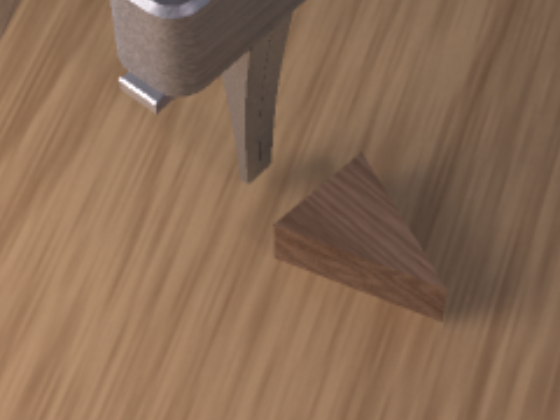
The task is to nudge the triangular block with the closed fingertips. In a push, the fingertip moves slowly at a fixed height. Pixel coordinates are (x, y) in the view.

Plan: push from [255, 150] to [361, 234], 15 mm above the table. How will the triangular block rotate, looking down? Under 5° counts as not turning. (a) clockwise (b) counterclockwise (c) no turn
c
